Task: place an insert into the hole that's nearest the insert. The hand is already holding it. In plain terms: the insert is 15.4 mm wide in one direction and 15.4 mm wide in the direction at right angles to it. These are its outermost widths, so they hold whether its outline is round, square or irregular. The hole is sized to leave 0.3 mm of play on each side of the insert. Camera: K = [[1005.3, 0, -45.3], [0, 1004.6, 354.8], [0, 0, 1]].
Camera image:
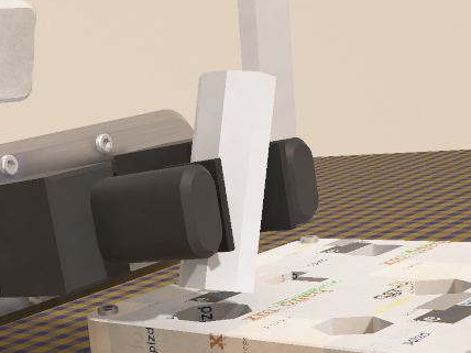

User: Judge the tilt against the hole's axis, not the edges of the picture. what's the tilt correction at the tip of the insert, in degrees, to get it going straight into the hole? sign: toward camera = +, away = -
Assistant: -12°
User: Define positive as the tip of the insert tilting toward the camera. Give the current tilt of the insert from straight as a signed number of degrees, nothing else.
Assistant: 12
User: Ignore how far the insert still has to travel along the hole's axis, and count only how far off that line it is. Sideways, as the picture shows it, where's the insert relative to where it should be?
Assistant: Too far right
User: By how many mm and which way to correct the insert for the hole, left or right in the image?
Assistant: 0.8 mm left
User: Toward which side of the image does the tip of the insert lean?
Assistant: Left
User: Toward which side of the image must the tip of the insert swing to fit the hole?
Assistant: Right
